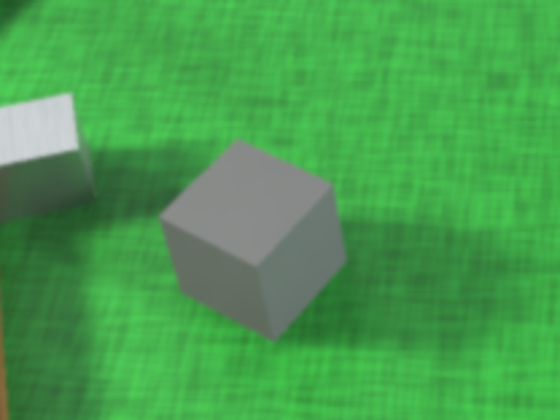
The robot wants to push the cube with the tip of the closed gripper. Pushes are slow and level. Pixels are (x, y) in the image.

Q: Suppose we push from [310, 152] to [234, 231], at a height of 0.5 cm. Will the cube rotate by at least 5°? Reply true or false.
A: true
